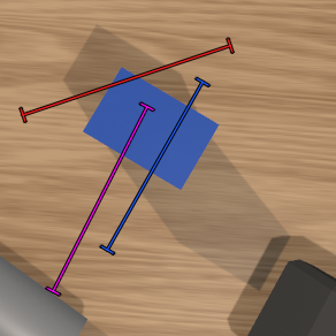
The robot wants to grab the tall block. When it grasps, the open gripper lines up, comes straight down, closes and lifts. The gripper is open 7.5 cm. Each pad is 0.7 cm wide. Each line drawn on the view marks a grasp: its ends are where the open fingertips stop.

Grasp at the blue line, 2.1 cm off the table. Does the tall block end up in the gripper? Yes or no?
Yes
